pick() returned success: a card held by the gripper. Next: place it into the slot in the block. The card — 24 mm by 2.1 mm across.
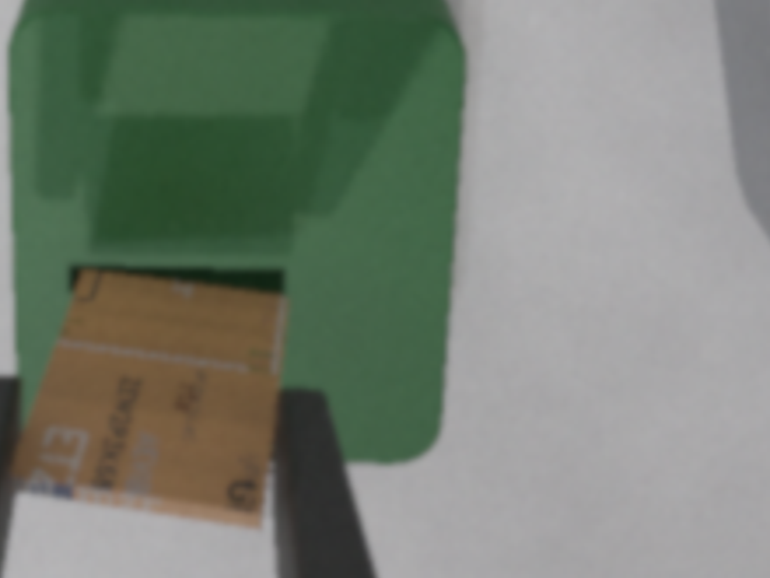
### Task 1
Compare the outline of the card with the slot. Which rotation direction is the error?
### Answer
Clockwise

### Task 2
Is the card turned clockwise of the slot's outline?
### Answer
Yes.

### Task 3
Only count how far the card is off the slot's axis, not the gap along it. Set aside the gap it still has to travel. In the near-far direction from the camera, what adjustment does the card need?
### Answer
Move it farther from the camera.

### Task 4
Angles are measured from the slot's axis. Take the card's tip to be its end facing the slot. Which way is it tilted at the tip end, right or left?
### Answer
right

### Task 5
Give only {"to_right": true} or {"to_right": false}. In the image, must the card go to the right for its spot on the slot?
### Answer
{"to_right": false}

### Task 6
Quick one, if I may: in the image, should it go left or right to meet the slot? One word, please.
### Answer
left
